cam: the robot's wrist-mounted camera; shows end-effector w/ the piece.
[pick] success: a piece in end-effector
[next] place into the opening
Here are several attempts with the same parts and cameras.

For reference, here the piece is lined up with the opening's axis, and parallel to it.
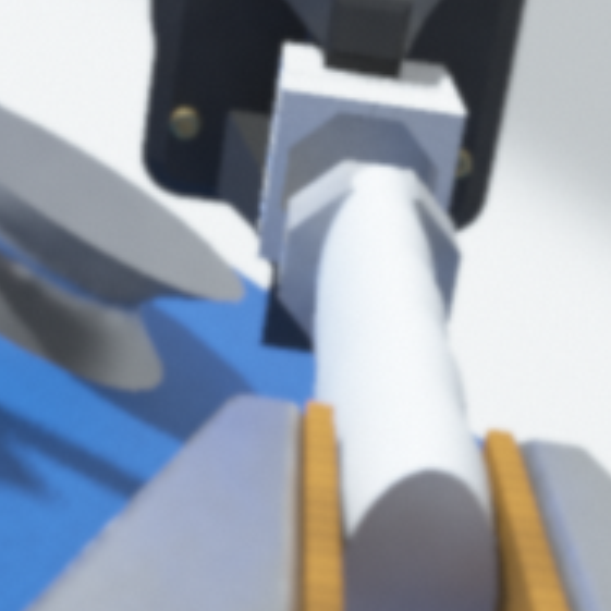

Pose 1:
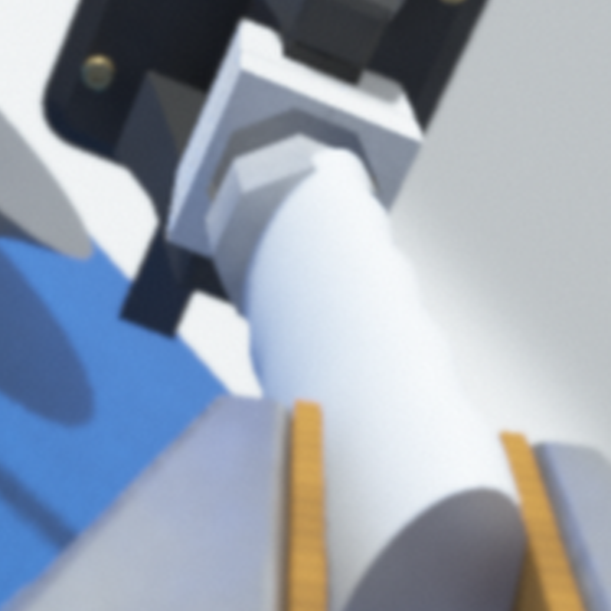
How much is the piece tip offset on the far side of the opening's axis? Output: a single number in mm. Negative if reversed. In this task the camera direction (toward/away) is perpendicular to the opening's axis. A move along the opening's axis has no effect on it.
+0.2
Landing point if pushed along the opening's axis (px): (291,193)
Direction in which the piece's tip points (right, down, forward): [-0.08, -0.29, 0.95]

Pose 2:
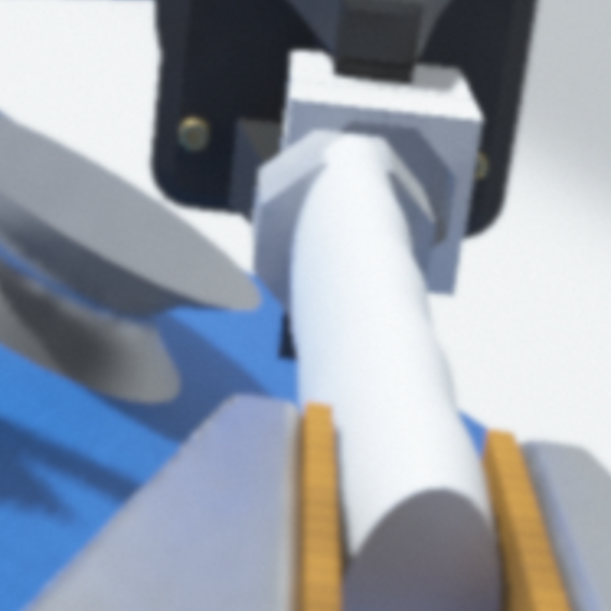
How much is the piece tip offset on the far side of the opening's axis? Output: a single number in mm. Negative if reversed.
-3.4
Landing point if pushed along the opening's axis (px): (333,172)
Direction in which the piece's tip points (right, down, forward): [0.00, -0.31, 0.95]

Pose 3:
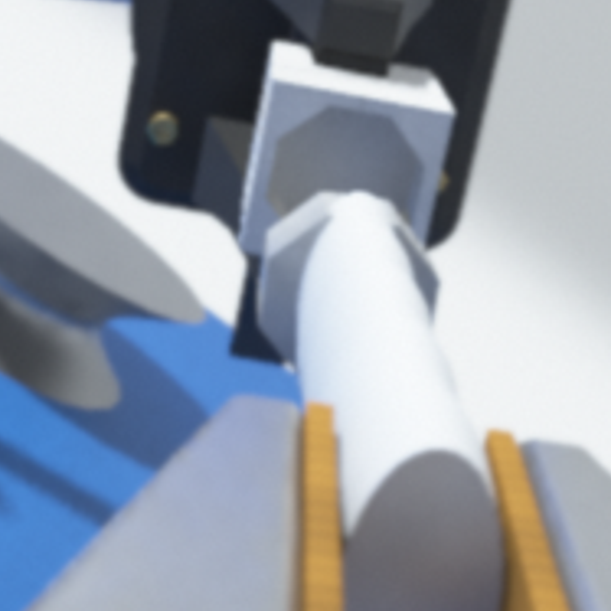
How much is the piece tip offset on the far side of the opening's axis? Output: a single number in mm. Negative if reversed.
+4.0
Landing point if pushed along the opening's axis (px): (335,220)
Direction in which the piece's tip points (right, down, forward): [0.01, -0.18, 0.98]
